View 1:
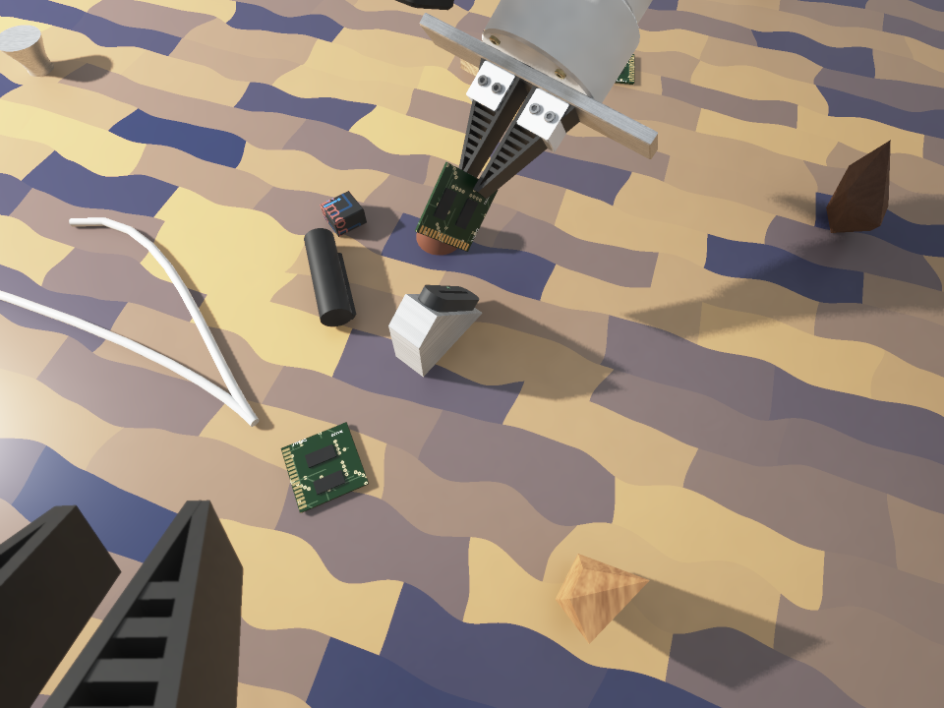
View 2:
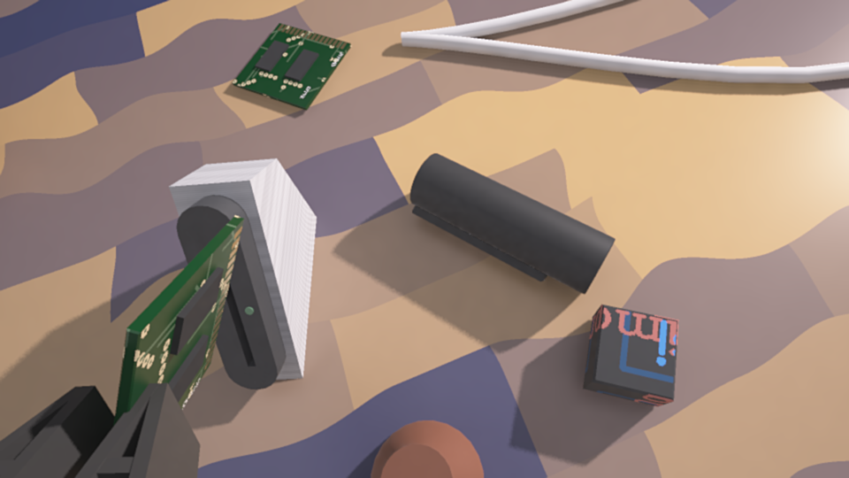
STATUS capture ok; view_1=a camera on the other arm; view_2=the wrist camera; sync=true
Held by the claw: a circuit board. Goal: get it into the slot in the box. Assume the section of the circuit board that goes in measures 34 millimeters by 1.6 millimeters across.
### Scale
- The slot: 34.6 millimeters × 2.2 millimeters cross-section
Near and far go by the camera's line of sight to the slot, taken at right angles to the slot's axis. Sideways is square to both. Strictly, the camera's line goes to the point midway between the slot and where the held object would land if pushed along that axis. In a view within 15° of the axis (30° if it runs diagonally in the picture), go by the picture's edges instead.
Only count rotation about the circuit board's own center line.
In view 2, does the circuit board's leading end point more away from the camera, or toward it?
Away
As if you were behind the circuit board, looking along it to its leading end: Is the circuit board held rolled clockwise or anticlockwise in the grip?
Clockwise
